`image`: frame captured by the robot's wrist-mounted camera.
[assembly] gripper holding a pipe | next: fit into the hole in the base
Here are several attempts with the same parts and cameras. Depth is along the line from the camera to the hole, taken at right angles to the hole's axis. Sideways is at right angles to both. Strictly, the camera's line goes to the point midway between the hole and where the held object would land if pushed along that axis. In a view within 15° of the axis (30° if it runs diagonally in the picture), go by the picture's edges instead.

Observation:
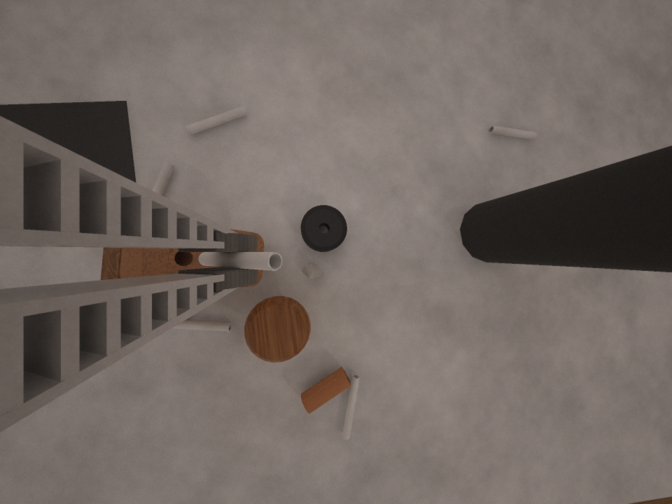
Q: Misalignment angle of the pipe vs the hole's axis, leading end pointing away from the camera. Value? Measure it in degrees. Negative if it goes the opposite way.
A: 0
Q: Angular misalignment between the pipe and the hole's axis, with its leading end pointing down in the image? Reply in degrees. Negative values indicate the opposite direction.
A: 0
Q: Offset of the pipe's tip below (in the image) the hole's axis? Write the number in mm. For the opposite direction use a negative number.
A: 0
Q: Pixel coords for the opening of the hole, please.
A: (184, 258)
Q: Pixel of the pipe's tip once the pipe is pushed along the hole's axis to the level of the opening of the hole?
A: (184, 258)
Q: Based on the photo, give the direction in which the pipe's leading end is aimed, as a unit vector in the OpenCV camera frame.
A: [-0.82, 0.00, 0.57]

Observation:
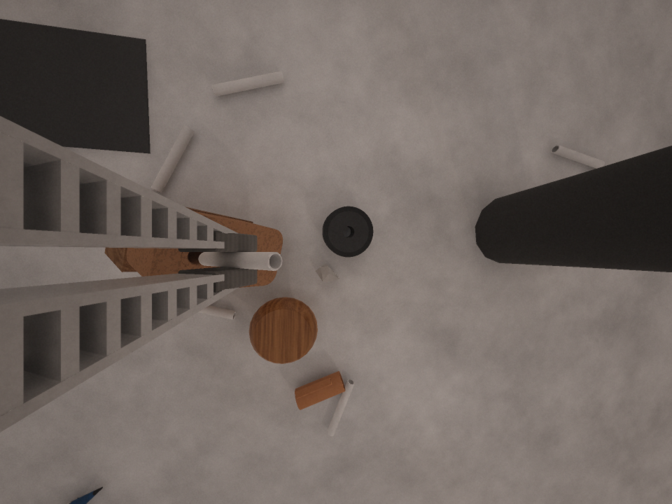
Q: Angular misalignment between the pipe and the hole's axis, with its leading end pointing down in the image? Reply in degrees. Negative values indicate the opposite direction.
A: 11
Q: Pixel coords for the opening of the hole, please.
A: (198, 255)
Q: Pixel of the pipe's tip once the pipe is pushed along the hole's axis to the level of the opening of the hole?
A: (201, 256)
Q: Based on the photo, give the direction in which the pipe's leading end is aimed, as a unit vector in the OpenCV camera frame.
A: [-0.82, 0.00, 0.57]

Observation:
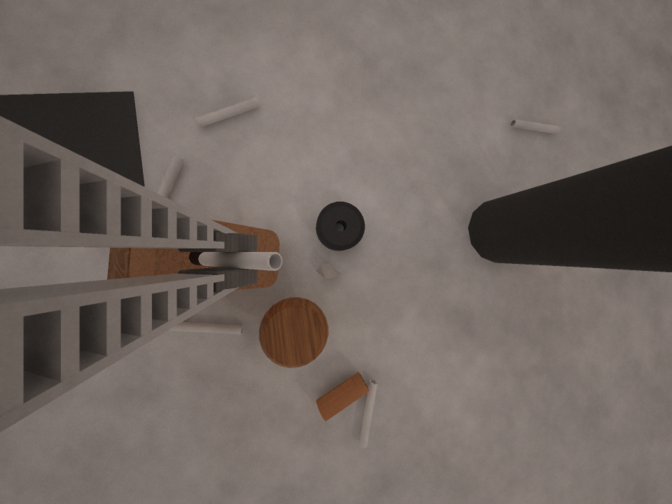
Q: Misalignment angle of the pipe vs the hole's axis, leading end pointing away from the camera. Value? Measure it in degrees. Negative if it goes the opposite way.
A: 0
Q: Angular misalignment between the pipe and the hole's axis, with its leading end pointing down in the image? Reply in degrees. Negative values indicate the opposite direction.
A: 0
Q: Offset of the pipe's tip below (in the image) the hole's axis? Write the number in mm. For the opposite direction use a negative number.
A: 1
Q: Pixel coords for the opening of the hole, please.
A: (199, 256)
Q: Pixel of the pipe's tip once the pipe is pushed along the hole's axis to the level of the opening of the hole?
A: (198, 258)
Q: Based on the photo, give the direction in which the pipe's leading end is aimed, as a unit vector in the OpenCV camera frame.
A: [-0.82, 0.00, 0.57]

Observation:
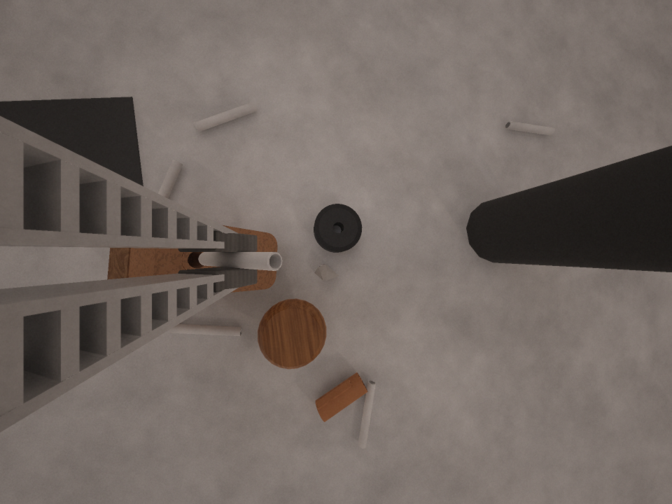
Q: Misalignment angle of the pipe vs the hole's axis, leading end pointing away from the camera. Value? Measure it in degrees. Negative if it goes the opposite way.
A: 0
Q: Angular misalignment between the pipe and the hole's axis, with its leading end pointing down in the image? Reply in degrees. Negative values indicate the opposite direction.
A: 0
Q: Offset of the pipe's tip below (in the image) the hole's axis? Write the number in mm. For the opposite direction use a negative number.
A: -1
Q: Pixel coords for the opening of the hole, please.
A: (197, 259)
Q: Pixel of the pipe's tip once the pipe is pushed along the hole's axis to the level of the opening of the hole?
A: (196, 258)
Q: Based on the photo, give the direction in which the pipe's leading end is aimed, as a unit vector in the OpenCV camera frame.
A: [-0.82, 0.00, 0.57]

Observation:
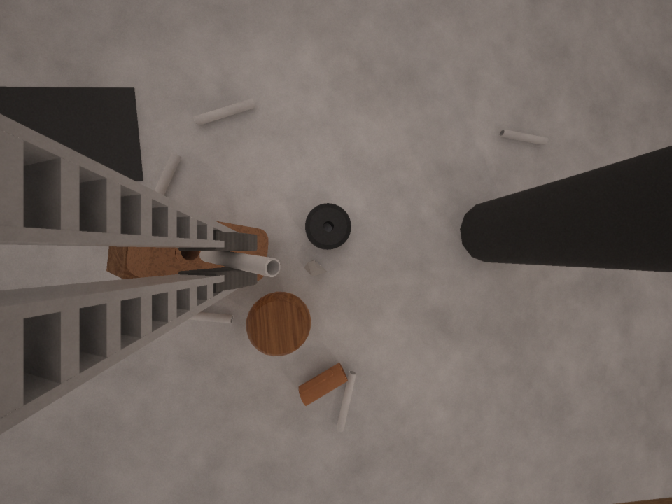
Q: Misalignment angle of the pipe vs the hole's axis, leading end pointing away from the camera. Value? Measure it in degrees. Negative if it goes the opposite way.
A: 1
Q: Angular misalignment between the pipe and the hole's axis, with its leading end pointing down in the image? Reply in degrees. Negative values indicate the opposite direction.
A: -2
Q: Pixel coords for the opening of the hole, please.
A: (190, 252)
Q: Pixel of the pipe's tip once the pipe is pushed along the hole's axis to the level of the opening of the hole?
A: (186, 252)
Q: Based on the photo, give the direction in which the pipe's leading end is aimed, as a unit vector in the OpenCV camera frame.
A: [-0.81, -0.08, 0.59]

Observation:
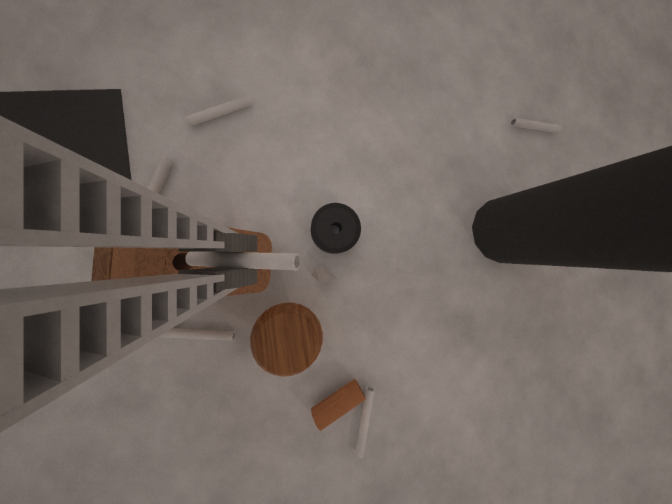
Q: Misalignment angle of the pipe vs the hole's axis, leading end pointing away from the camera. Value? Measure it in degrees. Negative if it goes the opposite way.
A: -21
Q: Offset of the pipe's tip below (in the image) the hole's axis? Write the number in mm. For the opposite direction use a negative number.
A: -2
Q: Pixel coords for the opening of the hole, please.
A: (183, 261)
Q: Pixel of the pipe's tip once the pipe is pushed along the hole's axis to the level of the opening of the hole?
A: (182, 258)
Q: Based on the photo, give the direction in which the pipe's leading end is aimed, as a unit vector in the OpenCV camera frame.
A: [-0.97, -0.02, 0.23]

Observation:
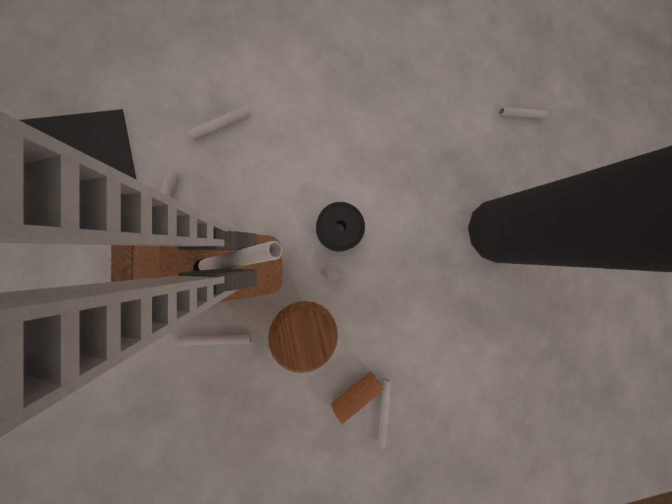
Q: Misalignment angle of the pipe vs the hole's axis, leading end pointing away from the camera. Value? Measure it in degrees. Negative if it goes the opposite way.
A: 0
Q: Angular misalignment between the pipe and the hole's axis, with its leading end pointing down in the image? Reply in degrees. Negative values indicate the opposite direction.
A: 4
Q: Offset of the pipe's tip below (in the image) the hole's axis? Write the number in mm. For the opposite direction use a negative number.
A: -1
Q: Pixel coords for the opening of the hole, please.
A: (203, 267)
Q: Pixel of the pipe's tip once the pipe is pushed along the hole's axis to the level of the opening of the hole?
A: (200, 266)
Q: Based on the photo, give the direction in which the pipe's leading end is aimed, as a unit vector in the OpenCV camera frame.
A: [-0.82, 0.15, 0.56]
